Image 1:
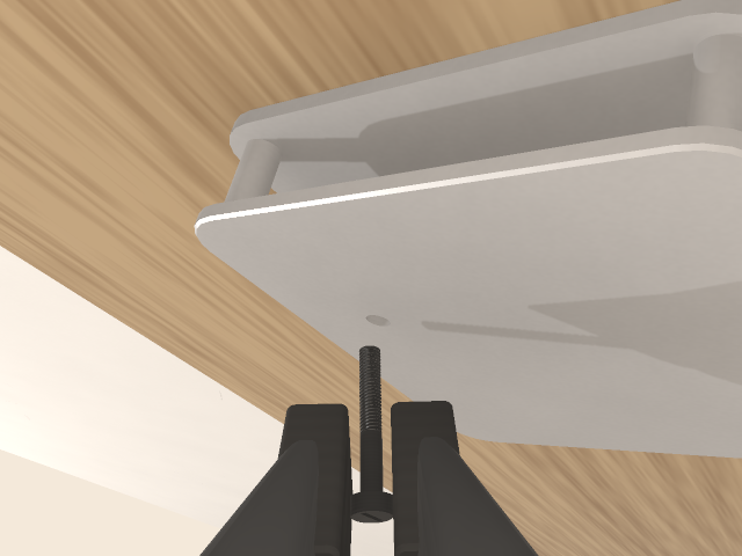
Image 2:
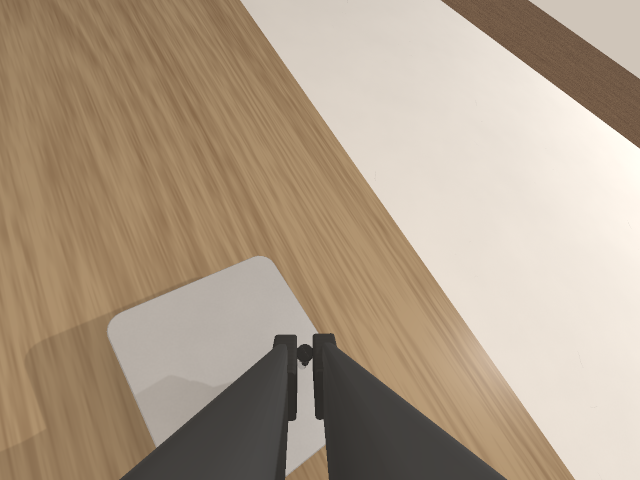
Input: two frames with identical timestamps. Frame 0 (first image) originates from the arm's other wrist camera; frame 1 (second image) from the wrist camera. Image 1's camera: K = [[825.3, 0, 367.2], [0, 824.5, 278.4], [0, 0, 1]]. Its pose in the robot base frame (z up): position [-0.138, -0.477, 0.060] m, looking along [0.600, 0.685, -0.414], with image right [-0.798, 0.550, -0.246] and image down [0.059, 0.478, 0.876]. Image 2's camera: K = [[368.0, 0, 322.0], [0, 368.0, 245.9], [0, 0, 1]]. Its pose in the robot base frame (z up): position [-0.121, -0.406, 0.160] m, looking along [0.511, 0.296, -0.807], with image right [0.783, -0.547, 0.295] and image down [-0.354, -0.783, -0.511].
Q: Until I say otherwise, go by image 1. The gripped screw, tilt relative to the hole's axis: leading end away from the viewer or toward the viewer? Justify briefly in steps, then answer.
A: If it were straight, the gripped screw would be seen about 70° from end-on
It's seen about 62° from end-on
Its rear end leans 70 - 62 = 8° toward the viewer, so its leading end points away from the viewer
Final answer: away
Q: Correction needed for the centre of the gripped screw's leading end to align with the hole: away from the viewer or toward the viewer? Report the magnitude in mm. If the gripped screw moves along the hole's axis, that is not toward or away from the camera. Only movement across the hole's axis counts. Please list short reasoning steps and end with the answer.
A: Image 1: leading end at (369, 350), hole at (378, 320)
Image 2: leading end at (305, 362), hole at (301, 364)
Let g be the gap along the axis, d the offset away from image 1's camera, and s the offset to the right in image 1
s ≈ -0.1 mm
In image 1 it looks 4.2 mm out along the axis: 0.93 g + 0.37 d = 4.2
In image 2 it looks 0.1 mm across the axis (right is positive): -0.62 d - 0.78 s = 0.1
Solving: g = 4.5 mm, d = 0.0 mm
Final answer: 0.0 mm
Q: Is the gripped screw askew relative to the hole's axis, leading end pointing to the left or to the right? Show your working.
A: Leading end at (369, 350)
20 mm back along its center line: (371, 492)
If it were straight, that would be at (331, 493)
The difference has a component of 38.5 px to the right
At about 7.96 px/mm, that's 38.5 / 7.96 = 4.8 mm
Its rear end leans asin(4.8 / 20) = 14° that way, so its leading end points to the left
Final answer: left
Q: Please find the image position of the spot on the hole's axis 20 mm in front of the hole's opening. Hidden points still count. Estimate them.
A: (341, 459)
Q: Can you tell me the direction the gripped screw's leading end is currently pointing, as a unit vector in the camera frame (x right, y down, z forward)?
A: [-0.01, -0.84, 0.54]
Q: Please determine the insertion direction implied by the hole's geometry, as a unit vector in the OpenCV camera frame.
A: [0.25, -0.88, 0.41]
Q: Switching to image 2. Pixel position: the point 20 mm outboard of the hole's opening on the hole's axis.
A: (316, 350)
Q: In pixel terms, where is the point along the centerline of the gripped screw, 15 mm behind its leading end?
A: (304, 356)
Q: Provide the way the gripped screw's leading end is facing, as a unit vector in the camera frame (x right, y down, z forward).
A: [-0.04, 0.42, 0.91]
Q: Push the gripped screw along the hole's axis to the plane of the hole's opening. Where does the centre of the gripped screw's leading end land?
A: (302, 365)
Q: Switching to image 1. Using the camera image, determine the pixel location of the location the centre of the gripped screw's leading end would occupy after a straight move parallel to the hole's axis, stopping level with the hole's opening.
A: (377, 320)
